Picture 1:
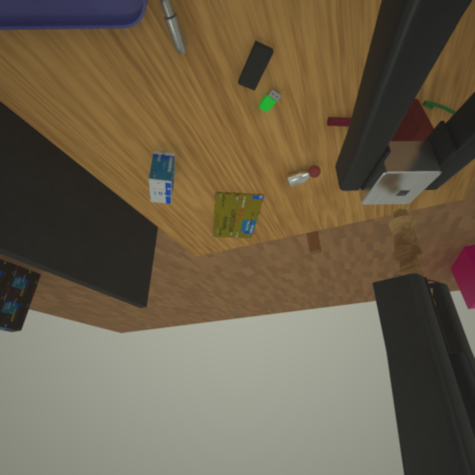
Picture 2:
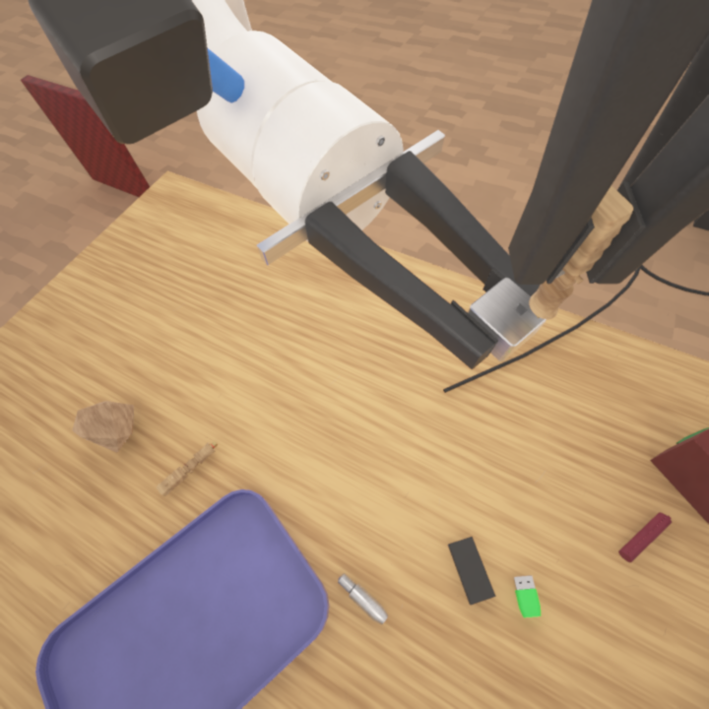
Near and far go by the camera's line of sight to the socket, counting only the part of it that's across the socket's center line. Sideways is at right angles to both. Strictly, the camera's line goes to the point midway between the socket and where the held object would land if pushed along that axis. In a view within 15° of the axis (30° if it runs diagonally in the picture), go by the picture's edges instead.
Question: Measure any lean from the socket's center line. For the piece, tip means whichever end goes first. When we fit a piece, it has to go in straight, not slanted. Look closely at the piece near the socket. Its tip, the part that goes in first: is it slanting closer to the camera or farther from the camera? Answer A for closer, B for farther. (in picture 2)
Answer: B

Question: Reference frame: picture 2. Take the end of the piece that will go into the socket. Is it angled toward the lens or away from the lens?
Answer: Away from the lens

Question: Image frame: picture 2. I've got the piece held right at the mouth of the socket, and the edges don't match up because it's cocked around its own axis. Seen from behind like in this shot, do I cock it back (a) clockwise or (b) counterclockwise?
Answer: b

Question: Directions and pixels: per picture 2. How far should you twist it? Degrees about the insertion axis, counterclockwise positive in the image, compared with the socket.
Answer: +13

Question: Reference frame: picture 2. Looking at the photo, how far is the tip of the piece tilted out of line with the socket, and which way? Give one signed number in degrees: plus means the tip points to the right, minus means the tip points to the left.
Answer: 3°

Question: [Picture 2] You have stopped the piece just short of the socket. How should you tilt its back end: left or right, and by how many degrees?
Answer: Right, 3°

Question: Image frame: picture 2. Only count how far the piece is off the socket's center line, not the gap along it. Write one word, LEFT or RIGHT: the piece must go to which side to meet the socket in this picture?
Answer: LEFT

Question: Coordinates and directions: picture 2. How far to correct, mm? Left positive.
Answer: 7 mm

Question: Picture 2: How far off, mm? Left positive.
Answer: -7 mm

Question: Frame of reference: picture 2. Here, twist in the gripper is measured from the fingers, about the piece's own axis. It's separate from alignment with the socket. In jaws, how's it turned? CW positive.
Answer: -26°

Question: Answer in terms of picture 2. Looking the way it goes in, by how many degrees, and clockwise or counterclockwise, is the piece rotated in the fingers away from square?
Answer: It's rotated 26° counterclockwise away from square.

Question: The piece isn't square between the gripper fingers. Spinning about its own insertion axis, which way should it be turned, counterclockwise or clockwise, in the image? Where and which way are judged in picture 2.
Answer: clockwise
